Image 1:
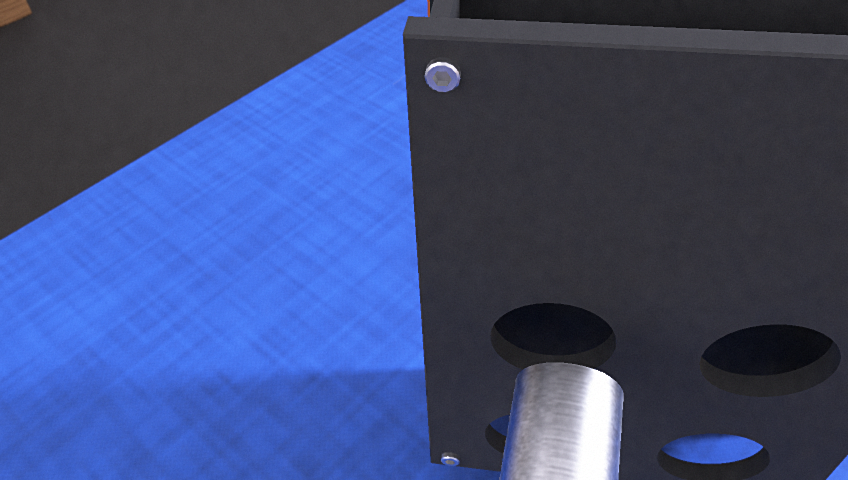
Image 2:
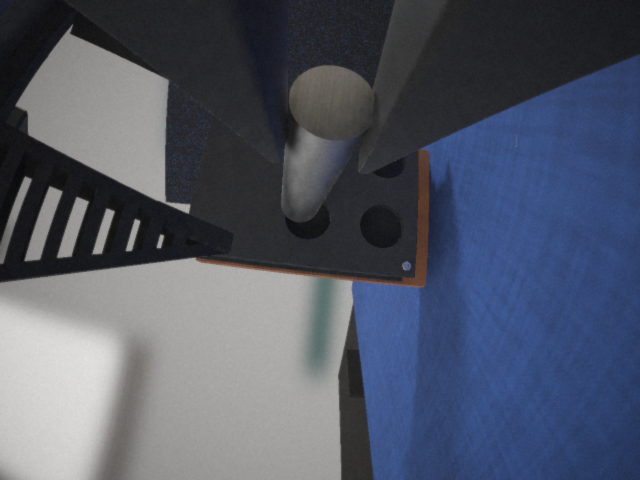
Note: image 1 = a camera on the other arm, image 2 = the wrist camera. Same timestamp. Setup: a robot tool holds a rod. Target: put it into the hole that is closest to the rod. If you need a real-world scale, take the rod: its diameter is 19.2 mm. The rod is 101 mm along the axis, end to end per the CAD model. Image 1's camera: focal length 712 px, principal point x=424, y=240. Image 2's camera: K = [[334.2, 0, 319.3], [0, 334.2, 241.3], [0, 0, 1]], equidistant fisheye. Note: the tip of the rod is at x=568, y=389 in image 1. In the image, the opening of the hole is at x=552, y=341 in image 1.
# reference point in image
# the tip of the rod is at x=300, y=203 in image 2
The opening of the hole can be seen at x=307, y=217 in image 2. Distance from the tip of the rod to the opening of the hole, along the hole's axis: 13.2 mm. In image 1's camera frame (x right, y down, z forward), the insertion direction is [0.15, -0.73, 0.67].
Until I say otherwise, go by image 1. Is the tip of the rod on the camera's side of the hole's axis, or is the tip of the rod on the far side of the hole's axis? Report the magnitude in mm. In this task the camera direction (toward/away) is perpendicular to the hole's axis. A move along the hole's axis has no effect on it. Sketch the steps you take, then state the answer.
Image 1: tip at x=568, y=389, hole at x=552, y=341
Image 2: tip at x=300, y=203, hole at x=307, y=217
Let g be the gap along the axis, d the offset away from image 1's camera, and s the offset to the right in image 1
s ≈ 3.2 mm
In image 1 it looks 8.4 mm out along the axis: 0.82 g + 0.58 d - 0.01 s = 8.4
In image 2 it looks -4.2 mm across the axis (right is positive): 1.0 d - 0.02 s = -4.2
Solving: g = 13.2 mm, d = -4.1 mm
Final answer: 4.1 mm to the camera's side
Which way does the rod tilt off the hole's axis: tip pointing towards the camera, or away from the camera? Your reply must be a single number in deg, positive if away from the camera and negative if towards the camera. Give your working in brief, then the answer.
Tip at x=568, y=389
10 mm back along its center line: x=562, y=441
If it were straight, that would be at x=568, y=439
The difference has a component of 2.3 px away from the camera
At about 2.79 px/mm, that's 2.3 / 2.79 = 0.8 mm
Its rear end leans asin(0.8 / 10) = 5° that way, so its tip points towards the camera
Final answer: -5
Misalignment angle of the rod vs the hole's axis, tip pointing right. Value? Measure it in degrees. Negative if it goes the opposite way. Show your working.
Tip at x=568, y=389
10 mm back along its center line: x=562, y=441
If it were straight, that would be at x=568, y=439
The difference has a component of 5.3 px left
At about 5.93 px/mm, that's 5.3 / 5.93 = 0.9 mm
Its rear end leans asin(0.9 / 10) = 5° that way, so its tip points right
Final answer: 5
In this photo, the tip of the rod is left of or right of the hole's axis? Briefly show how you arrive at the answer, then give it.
Tip at x=568, y=389, hole at x=552, y=341
Gap along the axis ≈ 13.2 mm
Pushed straight in, it lands at x=569, y=329
Its miss has a component of 16.8 px right
Scale that way ≈ 5.2 px/mm
Offset = 16.8 / 5.2 = 3.2 mm
Final answer: Right
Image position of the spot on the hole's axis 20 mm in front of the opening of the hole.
x=549, y=433
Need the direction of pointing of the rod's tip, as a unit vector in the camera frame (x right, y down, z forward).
[0.22, -0.78, 0.59]
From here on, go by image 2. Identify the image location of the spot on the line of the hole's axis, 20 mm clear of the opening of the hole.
x=308, y=205
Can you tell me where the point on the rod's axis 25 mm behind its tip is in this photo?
x=304, y=190
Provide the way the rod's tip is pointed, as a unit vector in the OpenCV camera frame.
[-0.13, 0.11, 0.99]
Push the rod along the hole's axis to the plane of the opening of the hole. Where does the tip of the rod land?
x=300, y=211
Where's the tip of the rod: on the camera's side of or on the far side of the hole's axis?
Far side
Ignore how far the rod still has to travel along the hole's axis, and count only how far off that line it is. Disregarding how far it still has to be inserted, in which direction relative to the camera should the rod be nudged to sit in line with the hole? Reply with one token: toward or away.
toward
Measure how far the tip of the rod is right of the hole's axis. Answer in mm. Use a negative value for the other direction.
-4.0
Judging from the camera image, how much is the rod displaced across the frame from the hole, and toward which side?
4.0 mm toward the left
